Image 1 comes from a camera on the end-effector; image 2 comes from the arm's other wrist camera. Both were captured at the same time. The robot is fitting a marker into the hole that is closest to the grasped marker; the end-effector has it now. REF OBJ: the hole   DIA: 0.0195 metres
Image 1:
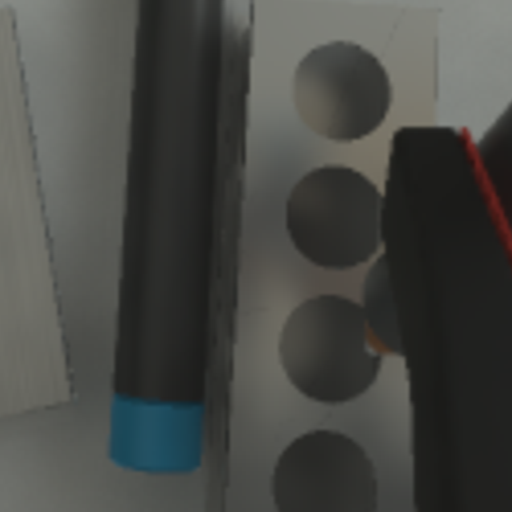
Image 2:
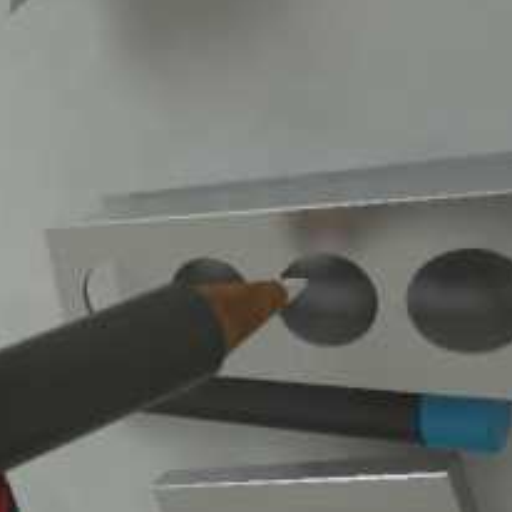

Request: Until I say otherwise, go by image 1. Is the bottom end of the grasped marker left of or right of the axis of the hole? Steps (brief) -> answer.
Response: Leading end at (371, 348), hole at (331, 348)
Gap along the axis ≈ 5.9 mm
Pushed straight in, it lands at (363, 345)
Its miss has a component of 32.9 px right
Scale that way ≈ 5.31 px/mm
Offset = 32.9 / 5.31 = 6.2 mm
So: right
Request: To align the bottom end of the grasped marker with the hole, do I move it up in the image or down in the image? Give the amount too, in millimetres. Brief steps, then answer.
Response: Leading end at (371, 348), hole at (331, 348)
Gap along the axis ≈ 5.9 mm
Pushed straight in, it lands at (363, 345)
Its miss has a component of 3.3 px up in the image
Scale that way ≈ 5.59 px/mm
Offset = 3.3 / 5.59 = 0.6 mm
So: down, 0.6 mm
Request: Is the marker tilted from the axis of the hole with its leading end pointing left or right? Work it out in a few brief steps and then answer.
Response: Leading end at (371, 348)
10 mm back along its center line: (386, 333)
If it were straight, that would be at (384, 353)
The difference has a component of 3.5 px right
At about 5.67 px/mm, that's 3.5 / 5.67 = 0.6 mm
Its tail end leans asin(0.6 / 10) = 3° that way, so its leading end points left
So: left
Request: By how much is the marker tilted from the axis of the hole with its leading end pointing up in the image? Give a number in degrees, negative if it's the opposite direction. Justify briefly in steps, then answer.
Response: Leading end at (371, 348)
10 mm back along its center line: (386, 333)
If it were straight, that would be at (384, 353)
The difference has a component of 19.5 px up in the image
At about 5.96 px/mm, that's 19.5 / 5.96 = 3.3 mm
Its tail end leans asin(3.3 / 10) = 19° that way, so its leading end points down in the image
So: -19
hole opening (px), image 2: (324, 301)
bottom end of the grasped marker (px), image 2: (303, 282)
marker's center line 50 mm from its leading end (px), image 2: (87, 374)
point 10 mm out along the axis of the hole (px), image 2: (303, 321)
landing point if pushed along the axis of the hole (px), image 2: (315, 271)
